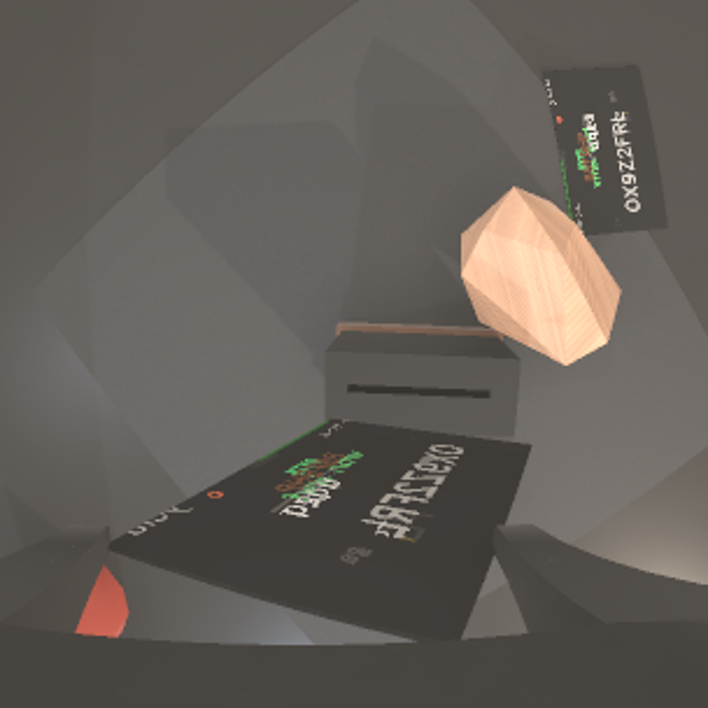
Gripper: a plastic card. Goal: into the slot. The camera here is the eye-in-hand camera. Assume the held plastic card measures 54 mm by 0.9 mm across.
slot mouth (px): (418, 391)
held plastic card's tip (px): (427, 432)
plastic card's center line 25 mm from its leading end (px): (398, 461)
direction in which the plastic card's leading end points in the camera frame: [0.45, -0.20, 0.87]
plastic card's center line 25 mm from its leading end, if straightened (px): (430, 467)
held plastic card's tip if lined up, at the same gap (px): (423, 461)
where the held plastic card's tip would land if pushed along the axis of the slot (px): (421, 371)
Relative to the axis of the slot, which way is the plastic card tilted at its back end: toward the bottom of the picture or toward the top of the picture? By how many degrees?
up, 1 degree
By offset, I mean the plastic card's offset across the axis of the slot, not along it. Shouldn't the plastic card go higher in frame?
No
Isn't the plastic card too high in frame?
Yes
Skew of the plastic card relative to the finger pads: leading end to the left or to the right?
right
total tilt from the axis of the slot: 17 degrees
